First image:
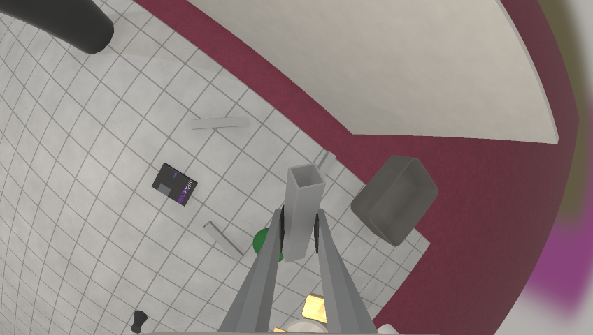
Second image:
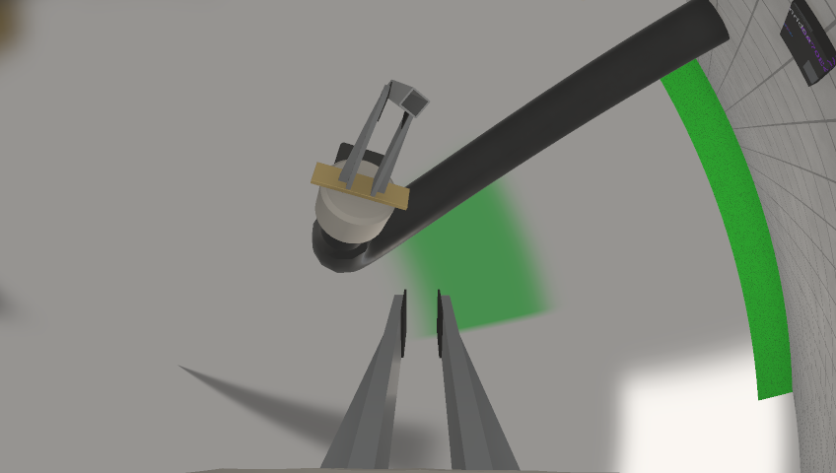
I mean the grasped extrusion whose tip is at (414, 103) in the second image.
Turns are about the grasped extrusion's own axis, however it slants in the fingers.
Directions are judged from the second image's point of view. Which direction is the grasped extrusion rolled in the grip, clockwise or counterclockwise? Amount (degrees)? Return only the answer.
clockwise, 20 degrees
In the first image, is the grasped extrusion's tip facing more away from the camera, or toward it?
away
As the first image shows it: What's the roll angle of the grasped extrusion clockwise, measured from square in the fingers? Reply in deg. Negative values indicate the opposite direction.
-20
